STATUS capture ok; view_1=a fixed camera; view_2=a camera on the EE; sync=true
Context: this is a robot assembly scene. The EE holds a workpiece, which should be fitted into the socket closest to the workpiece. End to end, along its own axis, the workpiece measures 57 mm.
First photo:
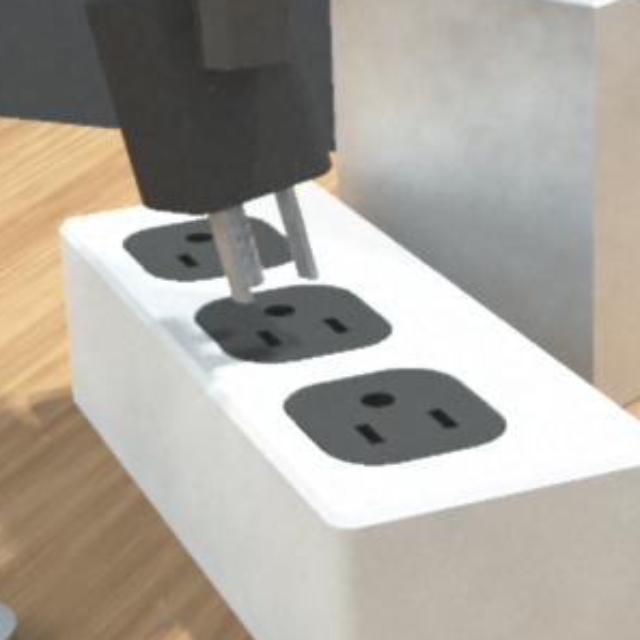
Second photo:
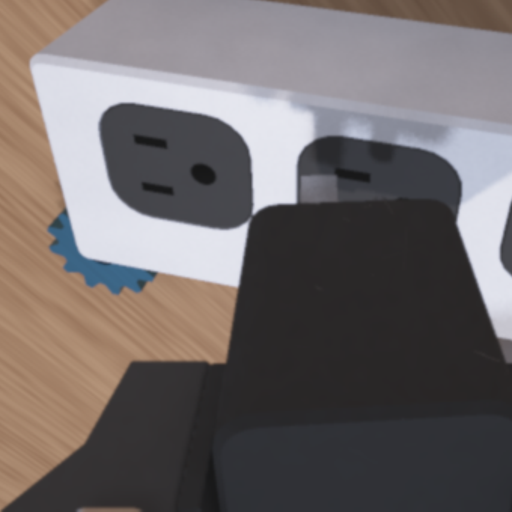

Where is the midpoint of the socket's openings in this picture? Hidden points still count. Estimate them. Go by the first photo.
(291, 322)
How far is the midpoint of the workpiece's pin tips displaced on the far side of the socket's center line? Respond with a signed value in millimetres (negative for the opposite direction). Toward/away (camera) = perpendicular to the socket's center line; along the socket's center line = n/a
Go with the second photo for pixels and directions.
-5.5
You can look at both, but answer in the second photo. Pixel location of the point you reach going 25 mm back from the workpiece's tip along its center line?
(354, 298)
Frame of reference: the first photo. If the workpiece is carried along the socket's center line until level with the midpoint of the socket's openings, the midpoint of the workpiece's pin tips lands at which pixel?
(268, 336)
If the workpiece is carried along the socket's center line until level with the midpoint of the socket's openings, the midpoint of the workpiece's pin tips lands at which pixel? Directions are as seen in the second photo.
(356, 176)
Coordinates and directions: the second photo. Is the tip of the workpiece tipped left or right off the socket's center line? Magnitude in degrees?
left, 12.7 degrees
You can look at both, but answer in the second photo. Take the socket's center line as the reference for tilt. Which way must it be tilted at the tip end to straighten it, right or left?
right
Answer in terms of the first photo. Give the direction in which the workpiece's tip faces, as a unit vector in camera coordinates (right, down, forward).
[0.28, 0.95, 0.12]
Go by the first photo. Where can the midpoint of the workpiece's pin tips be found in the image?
(265, 288)
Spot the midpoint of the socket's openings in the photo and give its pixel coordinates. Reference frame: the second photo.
(375, 203)
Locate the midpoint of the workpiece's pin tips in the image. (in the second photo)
(347, 206)
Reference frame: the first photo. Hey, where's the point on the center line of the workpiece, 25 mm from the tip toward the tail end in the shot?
(225, 152)
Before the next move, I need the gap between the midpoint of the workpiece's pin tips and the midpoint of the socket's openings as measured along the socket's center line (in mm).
9.2 mm
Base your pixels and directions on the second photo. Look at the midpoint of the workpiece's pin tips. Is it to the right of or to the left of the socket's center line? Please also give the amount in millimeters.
left, 5.2 mm
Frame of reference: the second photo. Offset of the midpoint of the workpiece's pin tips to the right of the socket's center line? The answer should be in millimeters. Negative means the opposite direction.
-5.2
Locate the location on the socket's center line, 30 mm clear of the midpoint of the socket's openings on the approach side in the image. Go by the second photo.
(344, 322)
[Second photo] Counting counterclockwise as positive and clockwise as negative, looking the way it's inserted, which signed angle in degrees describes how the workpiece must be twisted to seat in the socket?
-3.3°
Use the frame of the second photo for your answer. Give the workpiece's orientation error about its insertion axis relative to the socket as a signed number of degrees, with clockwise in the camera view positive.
-3.3°
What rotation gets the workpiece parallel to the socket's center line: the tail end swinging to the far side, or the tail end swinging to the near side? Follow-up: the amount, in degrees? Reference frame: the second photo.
far side, 11.1 degrees
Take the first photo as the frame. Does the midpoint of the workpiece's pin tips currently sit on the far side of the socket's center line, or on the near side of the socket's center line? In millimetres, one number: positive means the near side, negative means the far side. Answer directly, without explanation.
+6.2
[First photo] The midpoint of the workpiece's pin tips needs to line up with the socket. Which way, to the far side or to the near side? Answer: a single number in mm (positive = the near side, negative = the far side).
-6.2
